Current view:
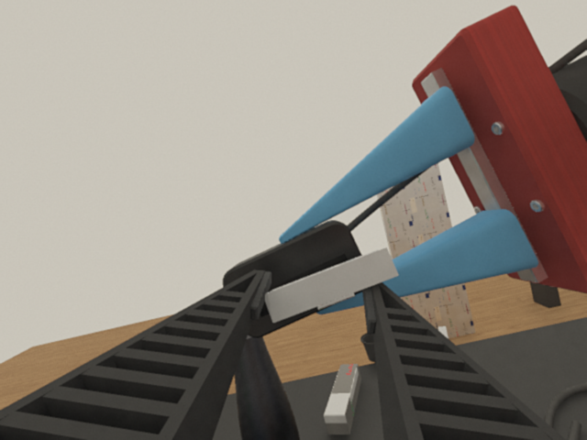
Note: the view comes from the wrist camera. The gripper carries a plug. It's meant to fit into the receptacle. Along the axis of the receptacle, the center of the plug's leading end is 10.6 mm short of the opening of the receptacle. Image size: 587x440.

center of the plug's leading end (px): (329,281)
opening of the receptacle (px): (302,285)
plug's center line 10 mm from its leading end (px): (329,284)
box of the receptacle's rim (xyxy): [251, 253, 354, 317]
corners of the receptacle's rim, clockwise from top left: (251,296), (344,253), (354,275), (261,317)
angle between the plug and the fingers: 27°
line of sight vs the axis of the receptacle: 13°
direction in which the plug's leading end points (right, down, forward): [0.10, 0.11, 0.99]
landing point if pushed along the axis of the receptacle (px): (327,275)
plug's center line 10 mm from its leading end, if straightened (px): (331,288)
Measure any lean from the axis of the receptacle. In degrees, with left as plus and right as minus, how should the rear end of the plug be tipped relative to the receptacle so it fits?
-3°
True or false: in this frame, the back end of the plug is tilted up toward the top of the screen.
True
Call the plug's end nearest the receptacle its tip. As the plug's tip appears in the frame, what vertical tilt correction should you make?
Tip tilted up
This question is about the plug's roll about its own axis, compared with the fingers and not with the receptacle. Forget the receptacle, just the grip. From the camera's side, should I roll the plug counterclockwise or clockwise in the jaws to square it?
clockwise
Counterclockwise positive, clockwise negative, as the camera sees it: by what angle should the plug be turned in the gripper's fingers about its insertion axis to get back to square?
-26°
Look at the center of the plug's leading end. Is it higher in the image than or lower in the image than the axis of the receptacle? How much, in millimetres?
4.1 mm higher
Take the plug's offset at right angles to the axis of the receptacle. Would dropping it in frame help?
Yes
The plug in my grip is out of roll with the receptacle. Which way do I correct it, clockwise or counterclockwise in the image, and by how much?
Counterclockwise, by 4°.
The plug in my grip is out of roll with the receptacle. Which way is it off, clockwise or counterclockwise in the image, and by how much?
Clockwise, by 4°.
